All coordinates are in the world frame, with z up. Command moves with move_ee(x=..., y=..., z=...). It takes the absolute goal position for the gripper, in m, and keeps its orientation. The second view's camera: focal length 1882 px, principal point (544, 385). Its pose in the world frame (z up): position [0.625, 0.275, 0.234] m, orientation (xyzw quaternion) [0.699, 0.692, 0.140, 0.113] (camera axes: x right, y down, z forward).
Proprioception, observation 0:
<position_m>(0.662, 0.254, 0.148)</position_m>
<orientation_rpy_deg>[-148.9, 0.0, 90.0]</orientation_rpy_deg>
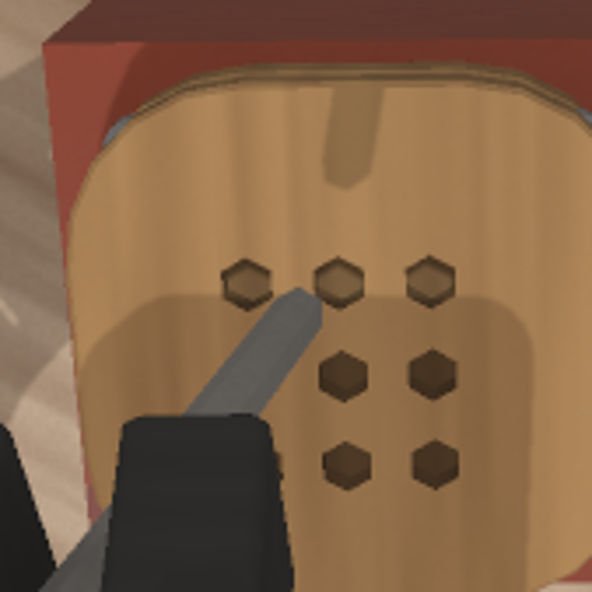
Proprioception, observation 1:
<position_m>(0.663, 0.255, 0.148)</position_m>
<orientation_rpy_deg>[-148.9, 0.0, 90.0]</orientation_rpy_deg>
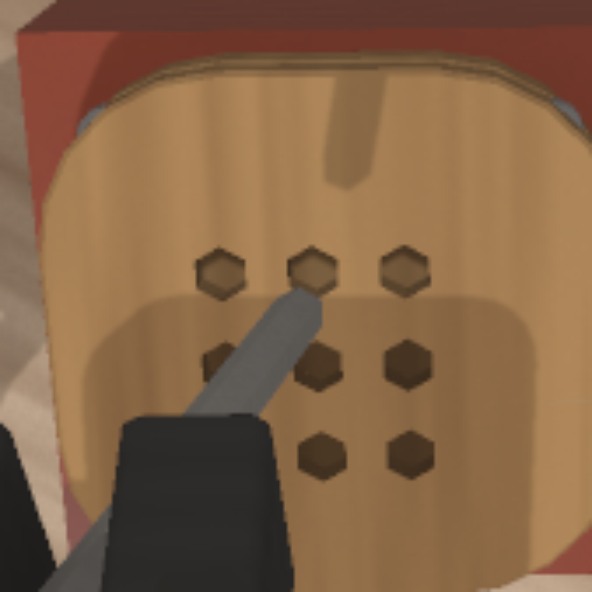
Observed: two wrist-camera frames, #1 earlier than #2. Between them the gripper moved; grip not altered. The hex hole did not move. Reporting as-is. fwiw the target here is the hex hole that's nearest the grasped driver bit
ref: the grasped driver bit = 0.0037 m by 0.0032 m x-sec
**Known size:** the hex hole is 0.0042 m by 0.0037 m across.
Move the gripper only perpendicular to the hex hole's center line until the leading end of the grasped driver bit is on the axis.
move_ee(x=0.663, y=0.255, z=0.148)

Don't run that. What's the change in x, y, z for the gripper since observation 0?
(0.001, 0.001, 0.000)

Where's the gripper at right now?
(0.663, 0.255, 0.148)

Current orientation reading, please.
[-148.9, 0.0, 90.0]
